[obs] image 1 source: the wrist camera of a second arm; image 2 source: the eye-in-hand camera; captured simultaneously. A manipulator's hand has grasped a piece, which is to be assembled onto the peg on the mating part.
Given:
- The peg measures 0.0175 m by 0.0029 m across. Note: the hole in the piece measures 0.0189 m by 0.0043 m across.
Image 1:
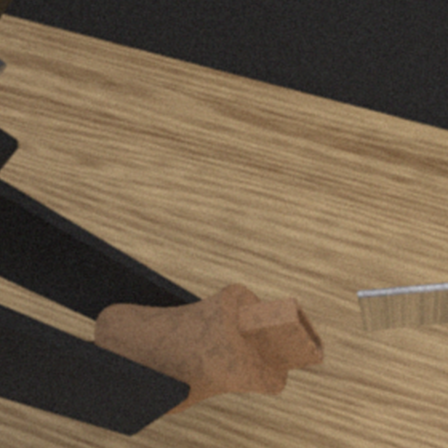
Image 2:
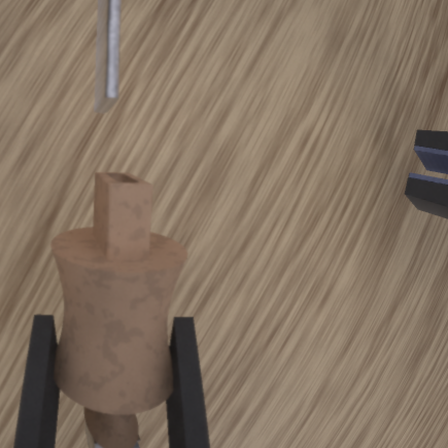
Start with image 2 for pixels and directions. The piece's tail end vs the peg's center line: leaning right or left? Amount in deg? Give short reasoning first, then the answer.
Leading end at (121, 177)
50 mm back along its center line: (111, 388)
If it were straight, that would be at (116, 402)
The difference has a component of 4.2 px left
At about 4.31 px/mm, that's 4.2 / 4.31 = 1.0 mm
Its tail end leans asin(1.0 / 50) = 1° that way, so its leading end points right
Answer: 1° left
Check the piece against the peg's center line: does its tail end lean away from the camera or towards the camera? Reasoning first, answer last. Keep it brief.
If it were straight, the piece would be seen about 88° from end-on
It's seen about 96° from end-on
Its tail end leans 96 - 88 = 8° away from the camera, so its leading end points towards the camera
Answer: away
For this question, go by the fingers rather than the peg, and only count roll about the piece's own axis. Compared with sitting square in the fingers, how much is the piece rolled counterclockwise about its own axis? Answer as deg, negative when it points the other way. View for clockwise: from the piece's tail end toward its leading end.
-10
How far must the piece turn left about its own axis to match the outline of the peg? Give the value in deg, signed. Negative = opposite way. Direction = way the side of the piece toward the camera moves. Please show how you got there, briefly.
Across its leading end, its midline runs from (101, 176) to (140, 177)
Matched to the peg, that would run from (101, 176) to (140, 177)
So it's rolled about 0°
Answer: 0
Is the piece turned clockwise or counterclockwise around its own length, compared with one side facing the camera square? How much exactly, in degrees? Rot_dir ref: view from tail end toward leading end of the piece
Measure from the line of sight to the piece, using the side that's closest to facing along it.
10° clockwise
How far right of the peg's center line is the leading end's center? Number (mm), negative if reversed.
3.5
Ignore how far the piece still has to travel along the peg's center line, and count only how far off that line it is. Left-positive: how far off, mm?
-3.5 mm
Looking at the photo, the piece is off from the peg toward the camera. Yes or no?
No
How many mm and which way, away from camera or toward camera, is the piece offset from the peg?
2.5 mm away from the camera.
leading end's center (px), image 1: (310, 332)
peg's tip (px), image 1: (361, 312)
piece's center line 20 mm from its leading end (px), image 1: (240, 345)
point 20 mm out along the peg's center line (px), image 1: (288, 319)
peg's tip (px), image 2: (105, 105)
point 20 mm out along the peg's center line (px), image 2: (103, 203)
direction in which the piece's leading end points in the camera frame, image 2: [0.04, -0.97, -0.23]
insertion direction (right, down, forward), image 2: [0.02, -0.99, -0.10]
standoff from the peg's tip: 14.5 mm
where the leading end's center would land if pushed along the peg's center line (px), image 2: (122, 108)
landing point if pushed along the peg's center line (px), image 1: (362, 326)
